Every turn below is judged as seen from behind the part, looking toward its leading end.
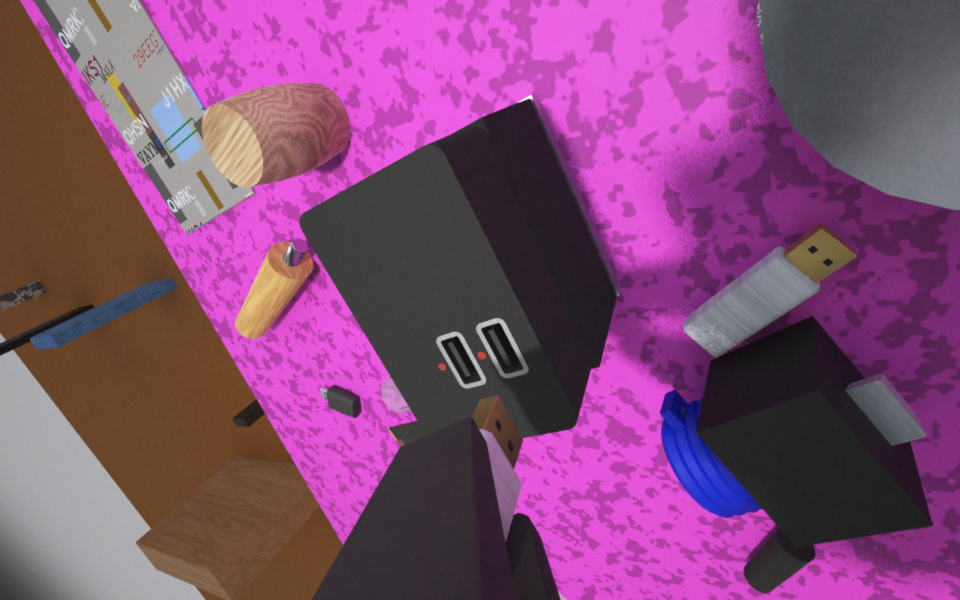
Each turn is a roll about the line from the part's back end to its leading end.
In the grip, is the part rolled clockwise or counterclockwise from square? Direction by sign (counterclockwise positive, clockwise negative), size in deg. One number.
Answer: 0
